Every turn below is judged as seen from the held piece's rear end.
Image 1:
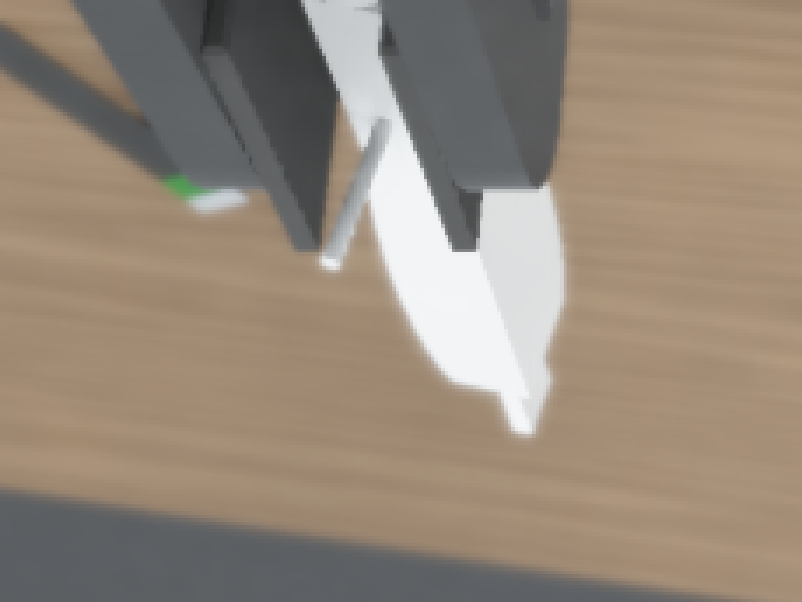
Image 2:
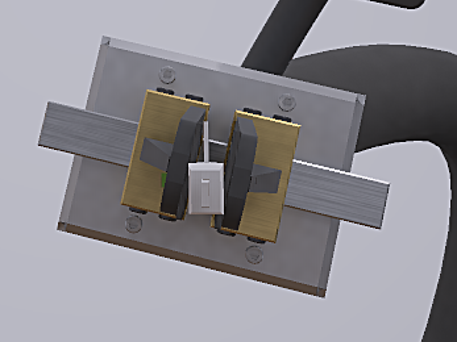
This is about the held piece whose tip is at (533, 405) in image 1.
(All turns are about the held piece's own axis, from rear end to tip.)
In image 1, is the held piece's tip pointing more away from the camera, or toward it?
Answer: away

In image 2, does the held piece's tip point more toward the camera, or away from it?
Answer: toward

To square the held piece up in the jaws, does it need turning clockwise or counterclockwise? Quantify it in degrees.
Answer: 14° counterclockwise

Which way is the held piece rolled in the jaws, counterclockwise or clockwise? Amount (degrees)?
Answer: 14° clockwise
